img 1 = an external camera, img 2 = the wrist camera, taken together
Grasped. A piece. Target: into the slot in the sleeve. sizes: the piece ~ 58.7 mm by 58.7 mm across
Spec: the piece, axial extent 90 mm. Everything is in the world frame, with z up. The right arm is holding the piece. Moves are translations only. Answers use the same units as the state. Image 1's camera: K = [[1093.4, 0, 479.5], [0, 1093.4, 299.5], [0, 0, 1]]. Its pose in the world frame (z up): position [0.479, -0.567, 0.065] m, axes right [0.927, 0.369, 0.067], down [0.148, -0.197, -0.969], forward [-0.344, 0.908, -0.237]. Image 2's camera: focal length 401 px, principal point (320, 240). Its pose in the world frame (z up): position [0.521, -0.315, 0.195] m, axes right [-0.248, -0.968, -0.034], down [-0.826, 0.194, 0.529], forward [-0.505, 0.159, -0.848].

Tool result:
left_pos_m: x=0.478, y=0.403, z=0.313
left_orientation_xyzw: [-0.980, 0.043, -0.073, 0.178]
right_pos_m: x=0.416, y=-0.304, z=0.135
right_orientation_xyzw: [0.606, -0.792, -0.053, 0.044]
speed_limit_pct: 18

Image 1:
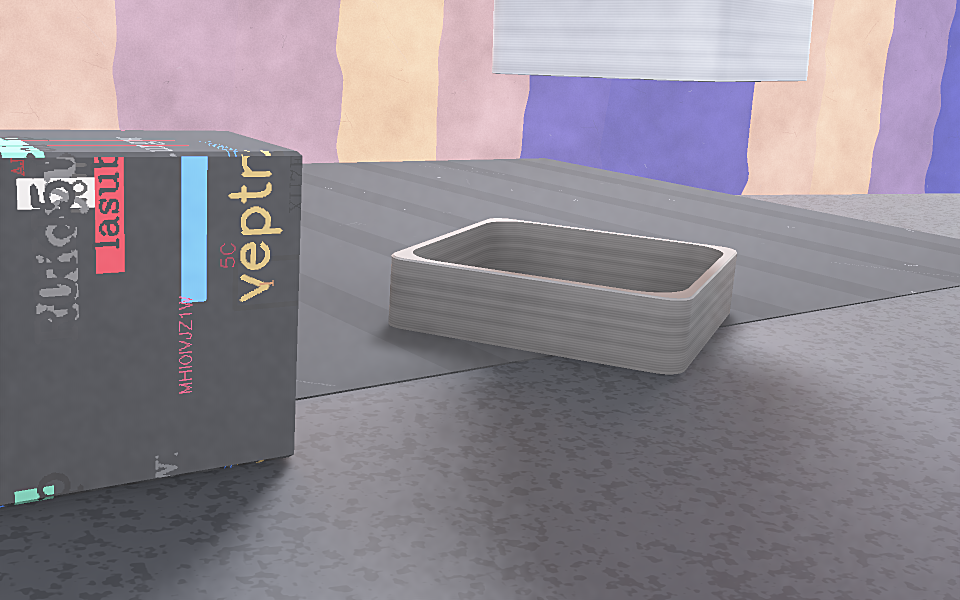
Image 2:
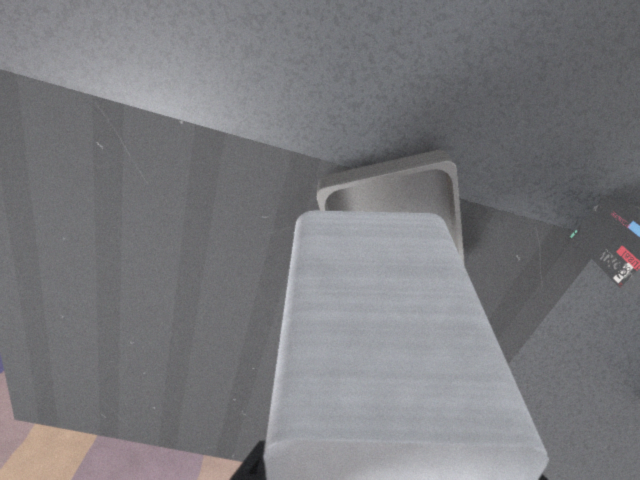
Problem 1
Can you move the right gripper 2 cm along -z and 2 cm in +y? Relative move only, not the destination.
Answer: x=0.000, y=0.020, z=-0.020
